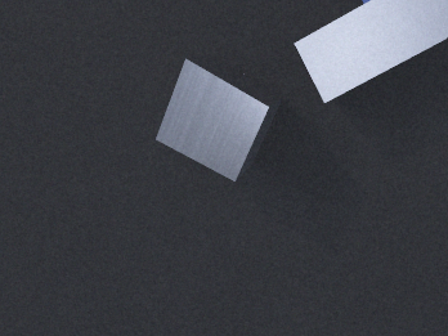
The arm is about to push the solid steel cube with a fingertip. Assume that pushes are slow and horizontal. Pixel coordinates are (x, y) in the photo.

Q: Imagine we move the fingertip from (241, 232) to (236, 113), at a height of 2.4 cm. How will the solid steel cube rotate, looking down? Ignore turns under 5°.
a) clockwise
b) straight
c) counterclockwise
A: c
